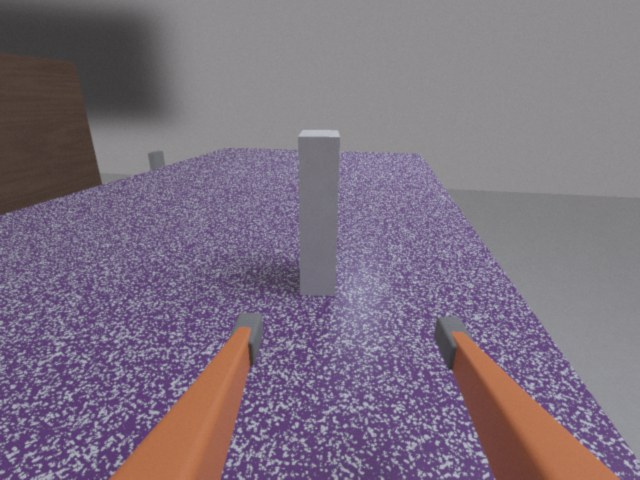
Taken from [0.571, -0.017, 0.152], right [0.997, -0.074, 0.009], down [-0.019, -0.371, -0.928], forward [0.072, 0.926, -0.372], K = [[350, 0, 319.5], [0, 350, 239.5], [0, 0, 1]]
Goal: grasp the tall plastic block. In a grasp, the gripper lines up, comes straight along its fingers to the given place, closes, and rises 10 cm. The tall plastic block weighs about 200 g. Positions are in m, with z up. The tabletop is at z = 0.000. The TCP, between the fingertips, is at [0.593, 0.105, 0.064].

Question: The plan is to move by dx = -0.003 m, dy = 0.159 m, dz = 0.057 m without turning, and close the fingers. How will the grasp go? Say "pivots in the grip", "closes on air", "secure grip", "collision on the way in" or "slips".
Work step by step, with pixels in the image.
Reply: Open fingertips: [271, 142] and [364, 143]
Their height above the table: 0.121 m
Way in: clear.
The fingers overlap it by 0.027 m from their tips.
Width at the pads: 0.029 m
Once gripped, the pads press on it head-on.
Weight: about 200 g
Center of mass: [319, 211]
The pads can hold that.
Answer: secure grip
